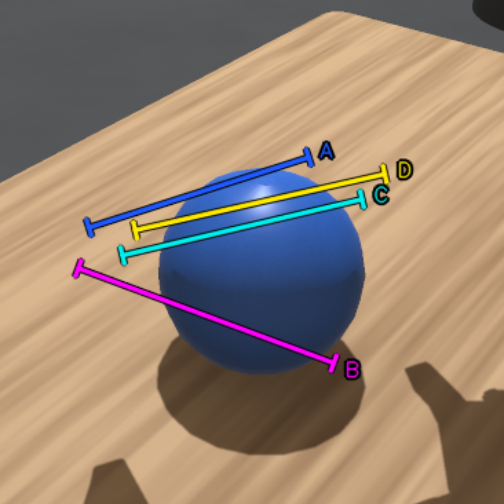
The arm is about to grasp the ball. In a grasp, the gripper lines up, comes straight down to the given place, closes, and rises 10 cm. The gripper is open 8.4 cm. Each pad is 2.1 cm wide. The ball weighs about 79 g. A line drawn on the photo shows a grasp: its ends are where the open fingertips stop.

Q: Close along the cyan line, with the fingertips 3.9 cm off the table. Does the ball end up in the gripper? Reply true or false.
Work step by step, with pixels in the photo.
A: Open fingertips: (122, 255) and (362, 199)
Way in: clear.
The fingers overlap it by 2.4 cm from their tips.
Width at the pads: 6.0 cm
Once gripped, the pads press on it about 15° from head-on.
Weight: about 79 g
Center of mass: (261, 270), 1.3 cm horizontally from the middle of where it's gripped
The pads can hold that.
Answer: true
